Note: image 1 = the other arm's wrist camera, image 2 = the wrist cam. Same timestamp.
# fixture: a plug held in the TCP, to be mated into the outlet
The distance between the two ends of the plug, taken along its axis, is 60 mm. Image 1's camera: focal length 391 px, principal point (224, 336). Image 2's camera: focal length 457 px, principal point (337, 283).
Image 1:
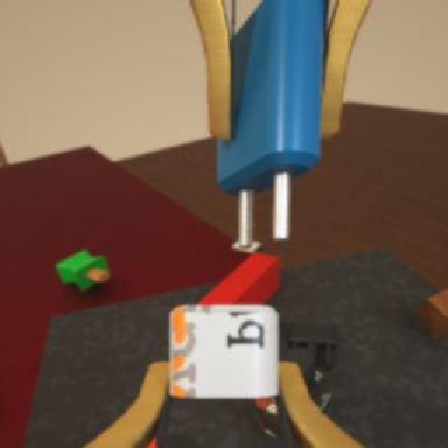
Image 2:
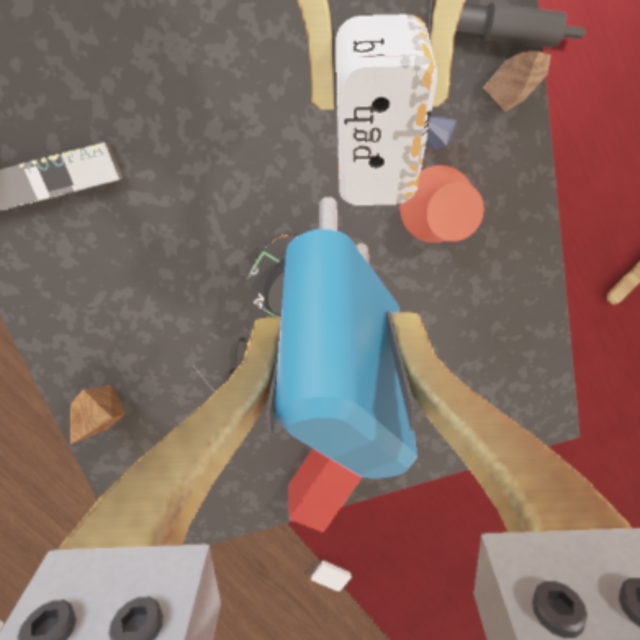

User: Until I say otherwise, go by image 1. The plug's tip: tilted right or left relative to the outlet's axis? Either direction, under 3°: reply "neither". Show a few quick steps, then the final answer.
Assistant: Tip at (261, 244)
50 mm back along its center line: (265, 64)
If it were straight, that would be at (261, 76)
The difference has a component of 2.7 px right
At about 3.47 px/mm, that's 2.7 / 3.47 = 0.8 mm
Its back end leans asin(0.8 / 50) = 1° that way, so its tip points left
Final answer: neither

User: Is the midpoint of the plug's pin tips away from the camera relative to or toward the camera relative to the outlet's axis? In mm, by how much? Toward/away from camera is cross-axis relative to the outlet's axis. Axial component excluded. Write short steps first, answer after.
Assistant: Image 1: tip at (261, 244), outlet at (229, 311)
Image 2: tip at (345, 226), outlet at (378, 135)
Let g be the gap along the axis, d the offset away from image 1's camera, and s the offset to the right in image 1
s ≈ 9.1 mm
In image 1 it looks 19.9 mm out along the axis: 1.0 g - 0.07 d = 19.9
In image 2 it looks 21.8 mm out along the axis: 0.64 g + 0.75 d - 0.16 s = 21.8
Solving: g = 20.8 mm, d = 13.2 mm
Final answer: Away, 13.2 mm

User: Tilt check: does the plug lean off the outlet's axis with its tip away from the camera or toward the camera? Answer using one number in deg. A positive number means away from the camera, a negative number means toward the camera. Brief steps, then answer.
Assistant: Tip at (261, 244)
50 mm back along its center line: (265, 64)
If it were straight, that would be at (261, 76)
The difference has a component of 13.1 px toward the camera
At about 2.37 px/mm, that's 13.1 / 2.37 = 5.5 mm
Its back end leans asin(5.5 / 50) = 6° that way, so its tip points away from the camera
Final answer: +6

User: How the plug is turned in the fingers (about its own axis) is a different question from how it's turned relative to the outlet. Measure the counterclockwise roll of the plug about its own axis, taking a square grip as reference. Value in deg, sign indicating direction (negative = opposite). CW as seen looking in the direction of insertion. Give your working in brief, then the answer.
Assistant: Across its tip, its midline runs from (255, 243) to (267, 244)
Square in the fingers, that would run from (254, 244) to (269, 244)
So it's rolled about 27° counterclockwise
Final answer: +27

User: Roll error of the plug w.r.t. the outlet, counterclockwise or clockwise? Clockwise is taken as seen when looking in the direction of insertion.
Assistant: Counterclockwise

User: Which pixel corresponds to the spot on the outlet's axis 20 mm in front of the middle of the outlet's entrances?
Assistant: (229, 235)

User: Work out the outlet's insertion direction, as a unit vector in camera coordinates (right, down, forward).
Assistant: [0.00, 1.00, -0.01]

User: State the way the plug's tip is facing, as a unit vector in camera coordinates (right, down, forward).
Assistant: [-0.01, 0.99, 0.10]

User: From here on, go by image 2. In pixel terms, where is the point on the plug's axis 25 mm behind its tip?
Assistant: (347, 301)

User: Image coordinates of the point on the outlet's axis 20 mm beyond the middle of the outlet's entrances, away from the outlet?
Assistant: (384, 189)

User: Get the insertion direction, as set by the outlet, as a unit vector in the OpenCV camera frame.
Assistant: [-0.03, -0.84, 0.54]

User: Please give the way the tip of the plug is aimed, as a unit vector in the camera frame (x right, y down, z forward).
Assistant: [-0.01, -0.78, 0.63]

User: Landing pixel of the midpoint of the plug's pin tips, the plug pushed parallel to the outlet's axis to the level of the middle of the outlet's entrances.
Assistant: (342, 171)

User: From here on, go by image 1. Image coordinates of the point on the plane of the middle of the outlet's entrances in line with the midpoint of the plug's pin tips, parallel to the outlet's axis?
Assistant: (261, 314)
